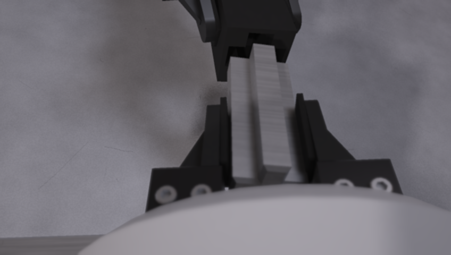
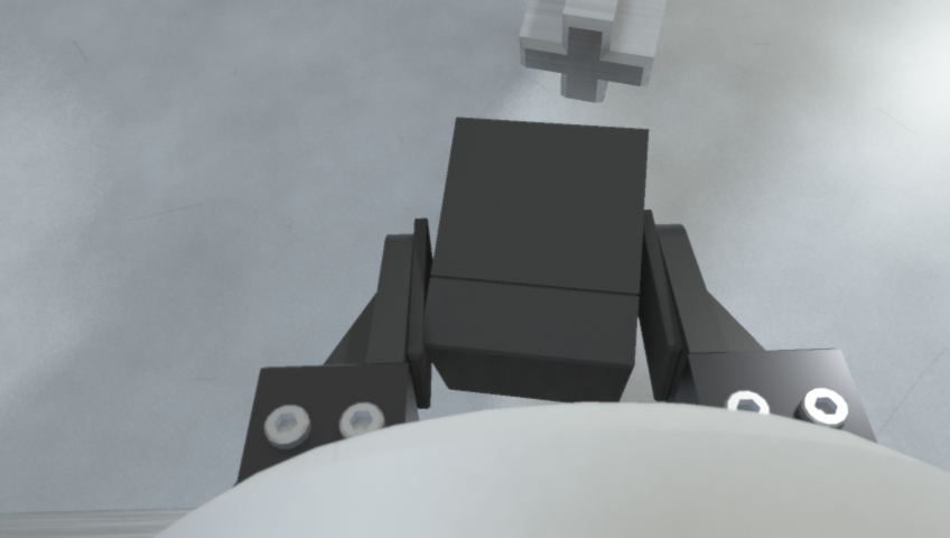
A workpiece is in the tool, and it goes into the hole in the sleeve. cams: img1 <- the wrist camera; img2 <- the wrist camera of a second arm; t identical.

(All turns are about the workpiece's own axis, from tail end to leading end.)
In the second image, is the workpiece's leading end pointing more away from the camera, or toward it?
toward
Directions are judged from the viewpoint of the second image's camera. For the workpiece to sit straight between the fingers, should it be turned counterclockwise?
no
